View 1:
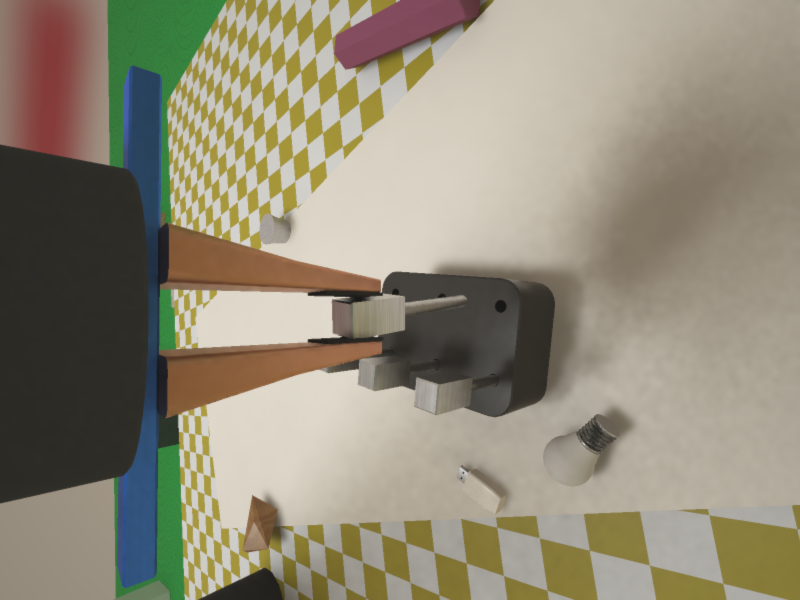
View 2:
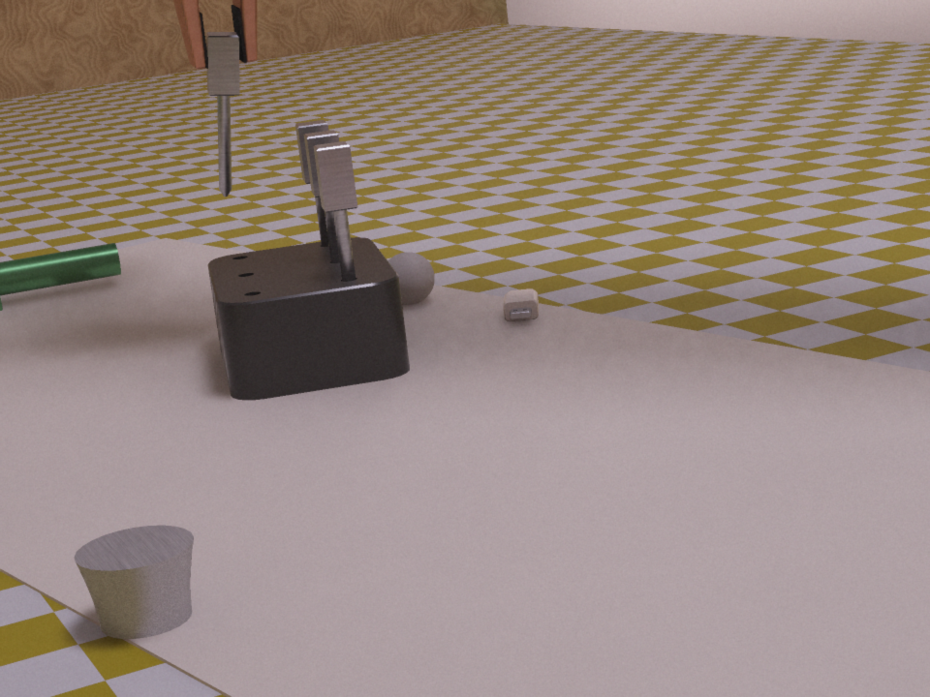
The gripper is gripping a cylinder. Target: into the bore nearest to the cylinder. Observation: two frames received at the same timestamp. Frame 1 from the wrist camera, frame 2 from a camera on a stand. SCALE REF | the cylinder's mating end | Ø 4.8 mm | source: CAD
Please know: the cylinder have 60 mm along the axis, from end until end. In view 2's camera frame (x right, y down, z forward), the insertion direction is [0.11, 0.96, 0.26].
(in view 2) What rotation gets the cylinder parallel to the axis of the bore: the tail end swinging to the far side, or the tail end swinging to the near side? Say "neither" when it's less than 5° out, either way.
neither
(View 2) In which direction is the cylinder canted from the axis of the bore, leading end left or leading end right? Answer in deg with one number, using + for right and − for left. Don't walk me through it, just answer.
-7
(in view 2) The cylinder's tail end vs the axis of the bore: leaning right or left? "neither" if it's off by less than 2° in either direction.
right
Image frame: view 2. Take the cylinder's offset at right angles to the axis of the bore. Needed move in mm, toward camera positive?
-1.7 mm
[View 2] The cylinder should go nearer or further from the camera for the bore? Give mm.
Further, 1.7 mm.
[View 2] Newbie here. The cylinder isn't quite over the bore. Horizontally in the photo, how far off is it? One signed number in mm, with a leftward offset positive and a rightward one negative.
+2.0 mm
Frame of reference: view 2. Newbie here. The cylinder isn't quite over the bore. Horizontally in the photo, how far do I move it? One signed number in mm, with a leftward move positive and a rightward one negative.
-2.0 mm
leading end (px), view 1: (466, 300)
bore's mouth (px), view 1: (500, 306)
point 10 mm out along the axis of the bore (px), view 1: (488, 306)
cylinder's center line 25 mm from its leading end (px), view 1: (422, 306)
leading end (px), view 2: (225, 196)
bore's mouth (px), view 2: (240, 257)
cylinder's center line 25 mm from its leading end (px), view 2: (224, 130)
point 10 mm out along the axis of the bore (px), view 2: (236, 231)
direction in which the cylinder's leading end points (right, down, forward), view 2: [-0.02, 0.96, 0.29]
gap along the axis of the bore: 24.2 mm
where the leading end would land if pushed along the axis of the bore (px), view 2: (235, 259)
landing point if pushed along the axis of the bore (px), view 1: (498, 301)
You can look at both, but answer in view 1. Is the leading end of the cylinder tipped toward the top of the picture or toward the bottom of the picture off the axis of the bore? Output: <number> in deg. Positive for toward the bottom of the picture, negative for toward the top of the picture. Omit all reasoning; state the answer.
-7
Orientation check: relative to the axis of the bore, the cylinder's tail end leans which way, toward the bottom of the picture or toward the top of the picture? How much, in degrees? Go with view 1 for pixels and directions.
7° down
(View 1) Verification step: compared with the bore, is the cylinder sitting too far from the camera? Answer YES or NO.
YES
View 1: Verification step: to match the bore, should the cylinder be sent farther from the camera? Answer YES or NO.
NO
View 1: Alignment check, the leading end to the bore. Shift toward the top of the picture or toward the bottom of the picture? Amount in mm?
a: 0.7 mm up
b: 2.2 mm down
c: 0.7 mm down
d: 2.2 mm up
b
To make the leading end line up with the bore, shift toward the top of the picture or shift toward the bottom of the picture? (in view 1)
down
